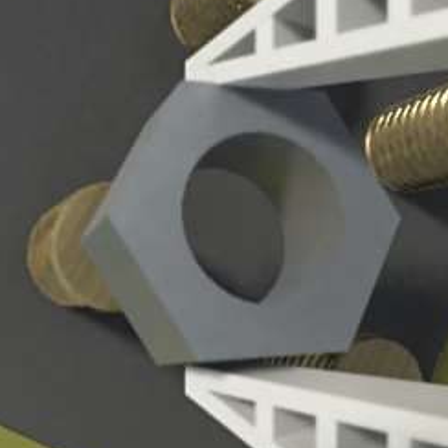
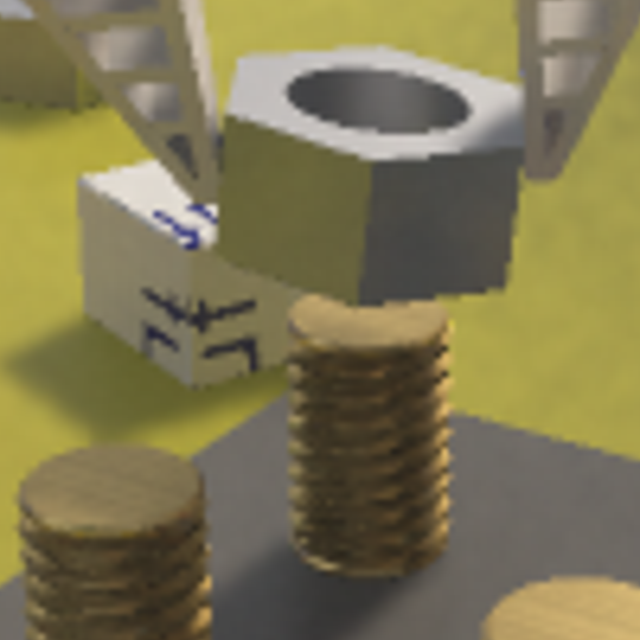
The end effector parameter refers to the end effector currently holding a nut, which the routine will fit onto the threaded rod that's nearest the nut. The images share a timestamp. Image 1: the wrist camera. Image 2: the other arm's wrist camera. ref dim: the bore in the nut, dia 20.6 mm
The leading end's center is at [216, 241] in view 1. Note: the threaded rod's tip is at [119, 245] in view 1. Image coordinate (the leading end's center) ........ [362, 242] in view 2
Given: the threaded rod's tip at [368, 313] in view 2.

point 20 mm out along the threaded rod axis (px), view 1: [155, 236]
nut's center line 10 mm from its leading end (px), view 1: [243, 227]
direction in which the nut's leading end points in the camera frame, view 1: [-0.39, 0.19, 0.90]
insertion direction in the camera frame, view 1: [-0.39, 0.08, 0.92]
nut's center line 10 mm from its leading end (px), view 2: [371, 159]
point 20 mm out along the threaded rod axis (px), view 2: [366, 154]
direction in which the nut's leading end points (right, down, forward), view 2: [-0.11, 0.90, 0.41]
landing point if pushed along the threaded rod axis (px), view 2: [363, 350]
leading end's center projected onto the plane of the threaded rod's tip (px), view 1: [186, 246]
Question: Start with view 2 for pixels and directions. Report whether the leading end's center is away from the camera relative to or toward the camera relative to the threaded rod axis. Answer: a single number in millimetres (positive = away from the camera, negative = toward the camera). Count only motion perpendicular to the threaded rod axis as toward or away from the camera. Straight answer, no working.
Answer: -10
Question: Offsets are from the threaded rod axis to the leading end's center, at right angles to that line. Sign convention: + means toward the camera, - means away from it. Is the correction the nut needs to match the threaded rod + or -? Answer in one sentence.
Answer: The correction is -.
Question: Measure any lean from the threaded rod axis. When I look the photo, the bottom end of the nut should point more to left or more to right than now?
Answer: right
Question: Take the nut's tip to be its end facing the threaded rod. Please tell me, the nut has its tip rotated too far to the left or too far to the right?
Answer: Too far to the left.
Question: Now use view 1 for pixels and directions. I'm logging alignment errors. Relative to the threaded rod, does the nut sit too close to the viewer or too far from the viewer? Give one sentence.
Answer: It sits too far from the viewer.
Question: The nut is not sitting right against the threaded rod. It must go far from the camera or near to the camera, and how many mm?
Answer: Near to the camera, by 10 mm.
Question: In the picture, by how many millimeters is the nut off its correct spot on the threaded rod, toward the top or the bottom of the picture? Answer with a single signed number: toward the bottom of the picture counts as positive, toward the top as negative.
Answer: +2 mm
